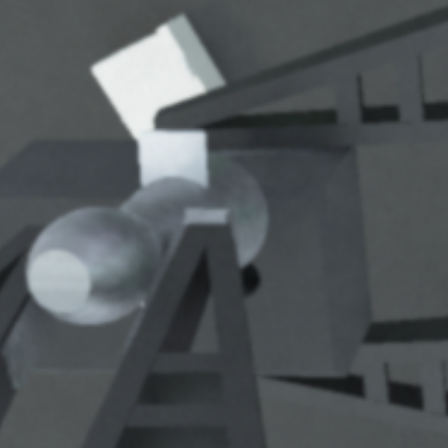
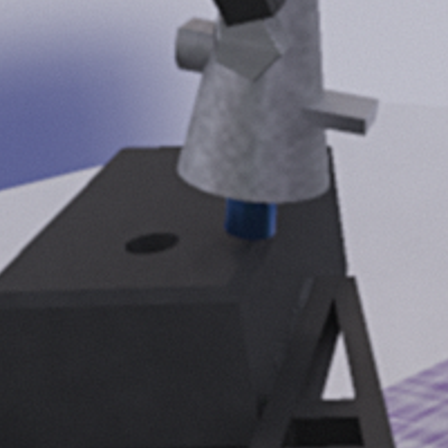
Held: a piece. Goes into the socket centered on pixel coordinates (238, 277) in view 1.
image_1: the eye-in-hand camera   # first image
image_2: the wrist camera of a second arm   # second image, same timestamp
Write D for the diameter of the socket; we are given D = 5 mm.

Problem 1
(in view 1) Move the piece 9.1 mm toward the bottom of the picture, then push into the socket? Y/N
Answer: No. Tilt the piece's tail end 4° to the right and 13° toward the bottom of the picture, pivoting on its tip. Then make that move, and push it straight in.
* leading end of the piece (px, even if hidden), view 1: [226, 205]
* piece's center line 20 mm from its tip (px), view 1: [151, 239]
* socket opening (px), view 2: [152, 243]
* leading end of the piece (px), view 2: [248, 231]
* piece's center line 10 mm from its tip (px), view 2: [259, 127]
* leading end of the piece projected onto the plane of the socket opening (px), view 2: [250, 240]
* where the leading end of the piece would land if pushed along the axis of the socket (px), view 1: [228, 202]

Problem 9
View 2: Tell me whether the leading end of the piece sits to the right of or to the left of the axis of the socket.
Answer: right

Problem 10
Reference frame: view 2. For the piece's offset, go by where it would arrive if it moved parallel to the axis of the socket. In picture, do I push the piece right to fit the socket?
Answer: No

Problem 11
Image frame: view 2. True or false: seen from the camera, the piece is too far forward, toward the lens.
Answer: True
